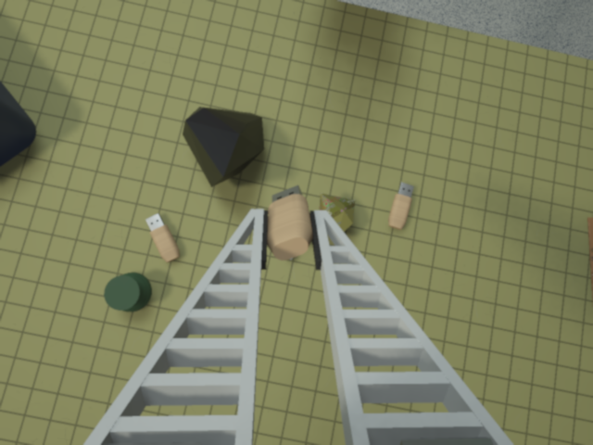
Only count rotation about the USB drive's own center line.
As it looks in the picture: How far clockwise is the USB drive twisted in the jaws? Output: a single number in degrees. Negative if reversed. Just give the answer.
-25
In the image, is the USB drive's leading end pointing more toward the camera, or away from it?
away
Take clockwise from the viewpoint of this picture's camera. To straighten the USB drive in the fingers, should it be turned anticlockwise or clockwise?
clockwise
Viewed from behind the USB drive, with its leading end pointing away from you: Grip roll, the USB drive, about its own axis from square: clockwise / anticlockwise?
anticlockwise
